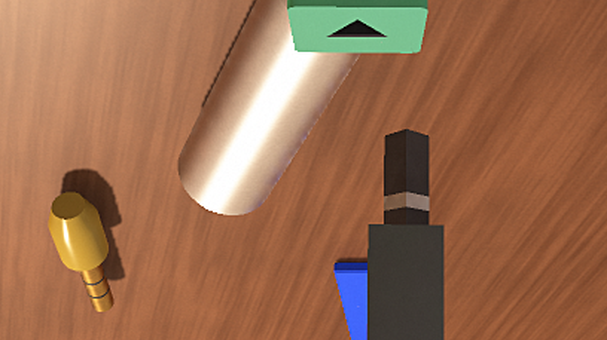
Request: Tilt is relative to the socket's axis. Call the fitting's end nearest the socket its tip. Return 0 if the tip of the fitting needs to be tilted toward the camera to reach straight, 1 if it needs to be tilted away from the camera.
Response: 1

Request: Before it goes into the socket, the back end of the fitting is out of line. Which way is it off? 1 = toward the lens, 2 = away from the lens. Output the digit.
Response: 2

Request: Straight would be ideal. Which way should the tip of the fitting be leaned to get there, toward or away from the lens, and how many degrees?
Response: Away from the lens, 3.0°

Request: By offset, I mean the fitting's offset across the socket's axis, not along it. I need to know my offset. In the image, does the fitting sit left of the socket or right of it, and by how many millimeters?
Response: Right of it, 5.8 mm

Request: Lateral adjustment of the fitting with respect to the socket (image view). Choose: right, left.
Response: Left

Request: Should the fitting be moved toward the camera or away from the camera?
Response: toward the camera

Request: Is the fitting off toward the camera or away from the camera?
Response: away from the camera
